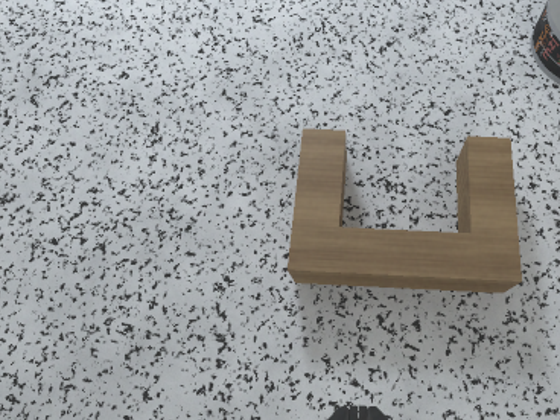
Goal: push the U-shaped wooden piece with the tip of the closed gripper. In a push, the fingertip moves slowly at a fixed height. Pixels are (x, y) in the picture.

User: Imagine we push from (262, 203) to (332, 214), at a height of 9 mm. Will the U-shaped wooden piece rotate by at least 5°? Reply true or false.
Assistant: false

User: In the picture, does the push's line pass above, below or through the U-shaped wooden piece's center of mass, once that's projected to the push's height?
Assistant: Through it

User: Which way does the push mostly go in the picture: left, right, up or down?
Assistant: right
